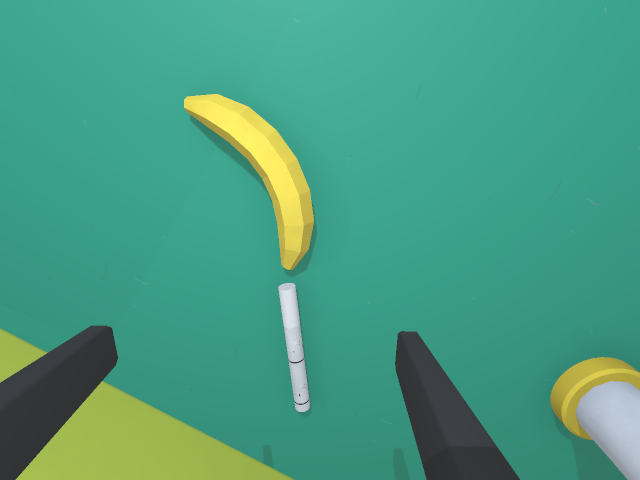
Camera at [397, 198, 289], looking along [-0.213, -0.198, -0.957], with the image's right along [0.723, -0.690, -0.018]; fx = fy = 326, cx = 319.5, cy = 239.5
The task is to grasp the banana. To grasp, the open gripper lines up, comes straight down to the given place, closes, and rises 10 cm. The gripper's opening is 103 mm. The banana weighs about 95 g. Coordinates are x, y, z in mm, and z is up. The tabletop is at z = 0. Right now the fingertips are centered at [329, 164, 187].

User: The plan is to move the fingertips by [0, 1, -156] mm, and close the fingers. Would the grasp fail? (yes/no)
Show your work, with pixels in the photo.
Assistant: Open fingertips: [231, 230] and [356, 232]
Their height above the table: 31 mm
Way in: clear.
Between the pads: nothing. They close 3 mm short of it.
Answer: yes
